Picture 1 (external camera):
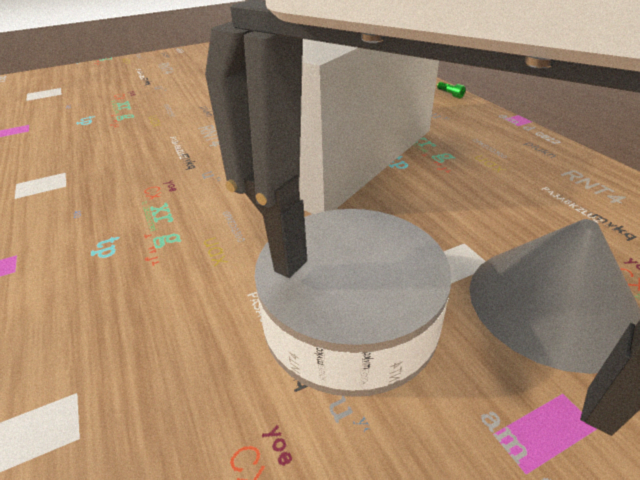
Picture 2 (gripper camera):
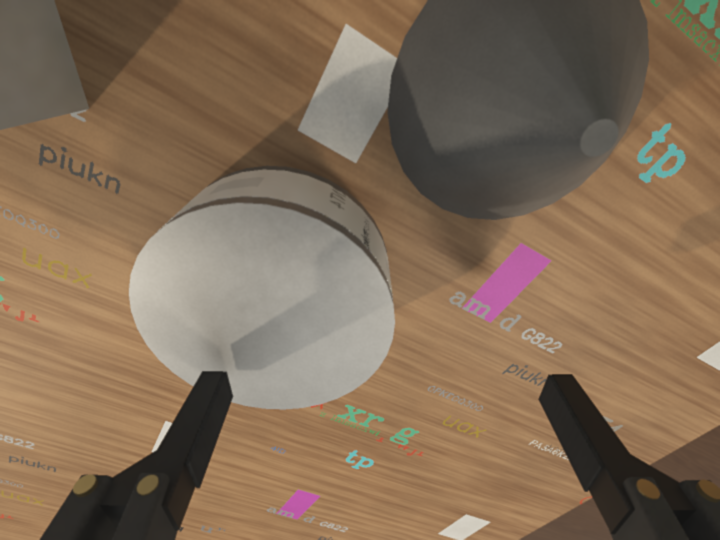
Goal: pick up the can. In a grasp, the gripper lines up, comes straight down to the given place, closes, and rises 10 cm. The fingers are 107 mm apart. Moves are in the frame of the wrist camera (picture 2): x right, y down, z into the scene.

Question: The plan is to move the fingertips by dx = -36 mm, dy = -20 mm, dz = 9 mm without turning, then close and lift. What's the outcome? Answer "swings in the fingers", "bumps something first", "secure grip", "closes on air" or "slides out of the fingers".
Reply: secure grip

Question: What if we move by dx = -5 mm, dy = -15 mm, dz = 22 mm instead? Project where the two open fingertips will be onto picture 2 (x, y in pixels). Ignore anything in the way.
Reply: (236, 328) and (502, 331)

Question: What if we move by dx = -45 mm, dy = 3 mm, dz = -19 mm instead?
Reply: (53, 414) and (421, 417)

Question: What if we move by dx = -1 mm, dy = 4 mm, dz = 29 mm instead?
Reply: (253, 370) and (505, 373)

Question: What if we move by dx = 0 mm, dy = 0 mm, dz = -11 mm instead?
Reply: (217, 395) and (560, 398)
